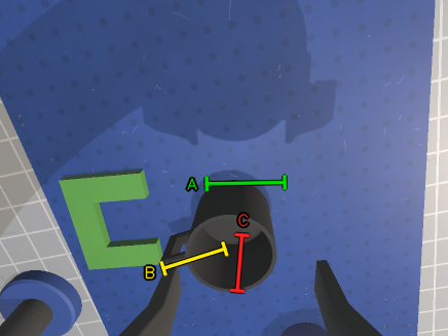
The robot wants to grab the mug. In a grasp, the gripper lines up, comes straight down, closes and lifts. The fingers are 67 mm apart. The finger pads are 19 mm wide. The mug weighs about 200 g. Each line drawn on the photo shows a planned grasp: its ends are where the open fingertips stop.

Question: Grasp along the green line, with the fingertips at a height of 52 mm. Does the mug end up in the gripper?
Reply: No.
